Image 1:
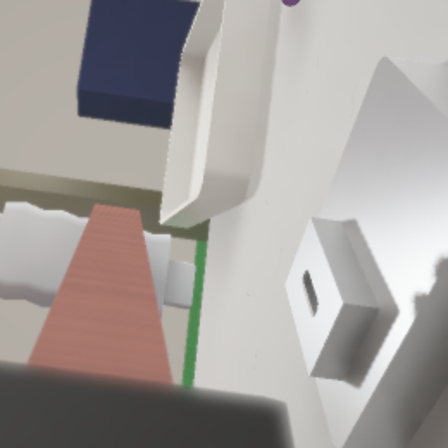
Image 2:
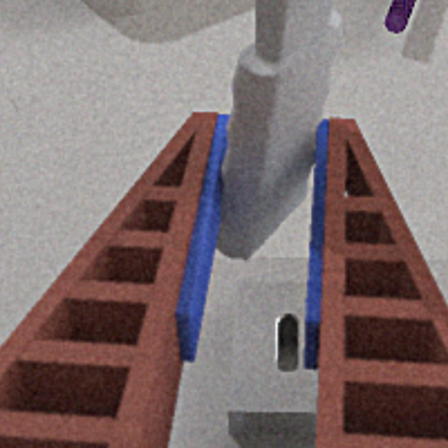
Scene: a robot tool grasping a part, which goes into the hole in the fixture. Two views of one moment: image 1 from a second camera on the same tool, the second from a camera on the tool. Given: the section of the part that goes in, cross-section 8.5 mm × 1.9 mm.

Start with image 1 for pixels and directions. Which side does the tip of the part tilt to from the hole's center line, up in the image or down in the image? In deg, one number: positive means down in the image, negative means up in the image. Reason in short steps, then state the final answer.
Tip at (192, 287)
30 mm back along its center line: (30, 253)
If it were straight, that would be at (29, 264)
The difference has a component of 11.3 px up in the image
At about 5.62 px/mm, that's 11.3 / 5.62 = 2.0 mm
Its back end leans asin(2.0 / 30) = 4° that way, so its tip points down in the image
Answer: 4
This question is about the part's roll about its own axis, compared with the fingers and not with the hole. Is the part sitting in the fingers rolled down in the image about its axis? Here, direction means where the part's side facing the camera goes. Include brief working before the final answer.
Across its tip, its midline runs from (189, 308) to (194, 266)
Square in the fingers, that would run from (193, 303) to (190, 271)
So it's rolled about 30° down in the image
Answer: Yes
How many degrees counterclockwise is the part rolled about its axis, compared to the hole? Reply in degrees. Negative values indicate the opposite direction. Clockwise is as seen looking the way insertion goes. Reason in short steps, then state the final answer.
Across its tip, its midline runs from (189, 308) to (194, 266)
Matched to the hole, that would run from (194, 302) to (190, 272)
So it's rolled about 33° clockwise
Answer: -33
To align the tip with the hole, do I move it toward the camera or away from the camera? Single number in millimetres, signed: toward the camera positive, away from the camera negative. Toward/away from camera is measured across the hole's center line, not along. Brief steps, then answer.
Image 1: tip at (192, 287), hole at (309, 292)
Image 2: tip at (258, 240), hole at (287, 341)
Let g be the gap along the axis, d the offset away from image 1's camera, and s the offset downward in image 1
s ≈ 1.9 mm
In image 1 it looks 20.4 mm out along the axis: 0.94 g + 0.34 d = 20.4
In image 2 it looks -4.3 mm across the axis (right is positive): -0.63 d - 0.78 s = -4.3
Solving: g = 20.1 mm, d = 4.5 mm
Answer: 4.5
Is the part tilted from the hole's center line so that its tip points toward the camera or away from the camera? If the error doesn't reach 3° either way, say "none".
Away
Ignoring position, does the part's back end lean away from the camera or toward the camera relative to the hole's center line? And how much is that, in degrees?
Toward, 7°
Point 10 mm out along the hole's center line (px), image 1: (253, 284)
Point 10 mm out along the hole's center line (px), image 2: (288, 300)
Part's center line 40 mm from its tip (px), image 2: (297, 8)
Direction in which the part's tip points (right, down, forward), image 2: [-0.13, 0.77, 0.62]
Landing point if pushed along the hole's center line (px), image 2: (260, 329)
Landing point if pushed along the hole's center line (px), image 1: (300, 302)
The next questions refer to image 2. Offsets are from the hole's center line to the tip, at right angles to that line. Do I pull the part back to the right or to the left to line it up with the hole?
right
